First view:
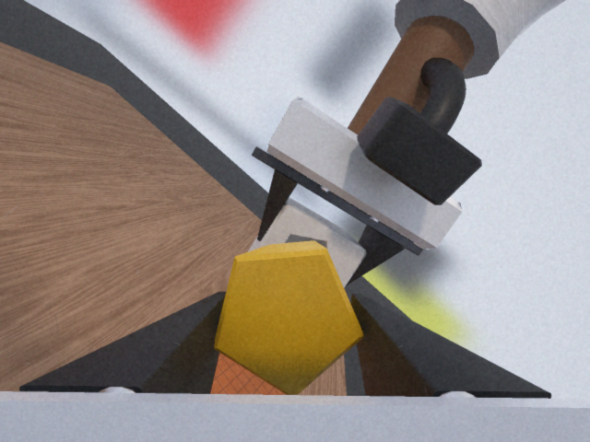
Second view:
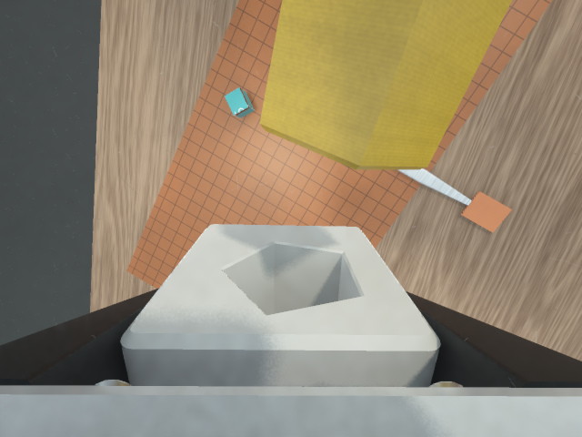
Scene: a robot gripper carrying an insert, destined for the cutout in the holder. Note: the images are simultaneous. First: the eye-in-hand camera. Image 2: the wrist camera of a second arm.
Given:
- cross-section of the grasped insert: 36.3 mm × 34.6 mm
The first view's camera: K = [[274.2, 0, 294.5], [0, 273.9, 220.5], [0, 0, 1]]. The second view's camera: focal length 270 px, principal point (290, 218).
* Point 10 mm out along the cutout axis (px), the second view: (294, 235)
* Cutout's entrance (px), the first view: (302, 261)
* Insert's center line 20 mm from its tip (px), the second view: (374, 42)
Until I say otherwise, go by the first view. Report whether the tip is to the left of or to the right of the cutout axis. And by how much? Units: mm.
Left, 6 mm
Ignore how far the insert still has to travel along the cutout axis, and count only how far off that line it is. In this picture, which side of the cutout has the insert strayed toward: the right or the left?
It has strayed toward the left.
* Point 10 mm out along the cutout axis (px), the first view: (304, 268)
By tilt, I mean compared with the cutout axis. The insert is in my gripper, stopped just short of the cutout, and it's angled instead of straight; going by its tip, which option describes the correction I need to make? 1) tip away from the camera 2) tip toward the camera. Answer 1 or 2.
2
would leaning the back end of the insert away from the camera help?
yes
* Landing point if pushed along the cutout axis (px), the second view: (329, 273)
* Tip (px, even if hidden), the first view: (294, 273)
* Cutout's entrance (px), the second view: (293, 269)
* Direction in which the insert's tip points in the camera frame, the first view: [0.03, 0.04, 1.00]
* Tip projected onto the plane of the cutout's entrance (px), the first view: (290, 251)
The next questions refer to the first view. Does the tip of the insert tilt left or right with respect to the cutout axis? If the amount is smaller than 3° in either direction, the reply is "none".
none
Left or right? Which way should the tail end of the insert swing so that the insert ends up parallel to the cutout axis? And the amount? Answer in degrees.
Right, 2°
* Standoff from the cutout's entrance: 33 mm
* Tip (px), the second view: (340, 144)
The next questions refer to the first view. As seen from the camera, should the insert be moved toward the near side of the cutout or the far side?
far
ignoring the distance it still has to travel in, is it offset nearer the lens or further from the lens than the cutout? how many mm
nearer the lens, 8 mm
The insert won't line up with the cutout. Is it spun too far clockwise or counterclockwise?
It's spun 18° too far counterclockwise.
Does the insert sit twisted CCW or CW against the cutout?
It sits twisted 18° CCW.
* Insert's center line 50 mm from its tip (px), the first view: (290, 297)
